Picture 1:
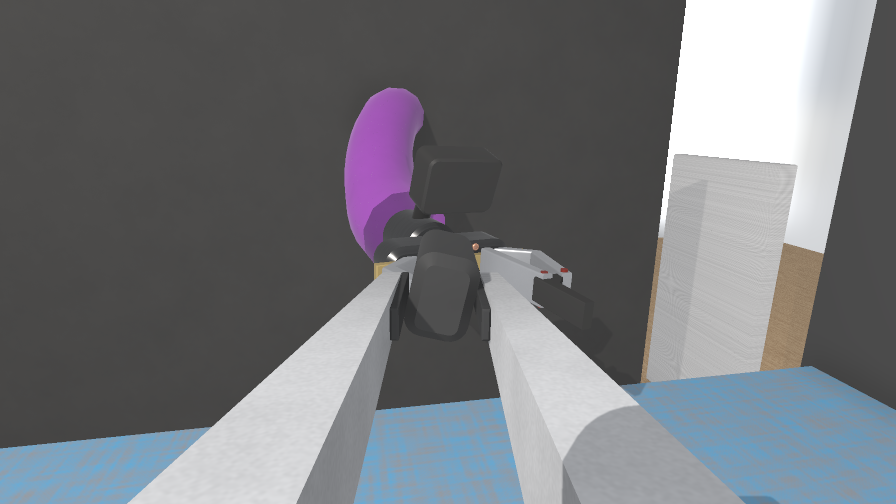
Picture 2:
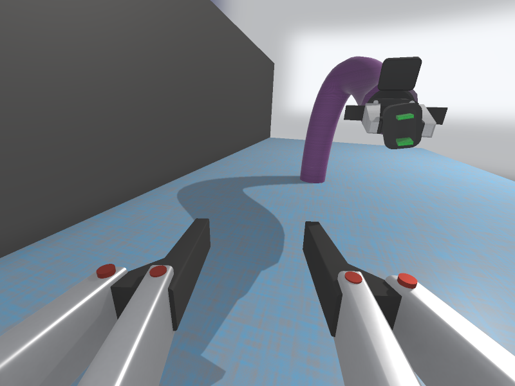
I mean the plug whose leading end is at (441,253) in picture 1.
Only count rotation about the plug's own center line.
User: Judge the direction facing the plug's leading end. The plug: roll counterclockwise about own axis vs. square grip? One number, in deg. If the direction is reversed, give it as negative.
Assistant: 13
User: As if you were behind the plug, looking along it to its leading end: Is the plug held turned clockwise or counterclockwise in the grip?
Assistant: Clockwise
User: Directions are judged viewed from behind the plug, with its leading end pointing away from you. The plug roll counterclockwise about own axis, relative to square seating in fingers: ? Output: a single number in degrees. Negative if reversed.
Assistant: -13
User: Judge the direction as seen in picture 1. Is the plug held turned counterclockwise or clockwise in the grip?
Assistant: Clockwise
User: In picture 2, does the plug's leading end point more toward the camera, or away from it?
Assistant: Toward
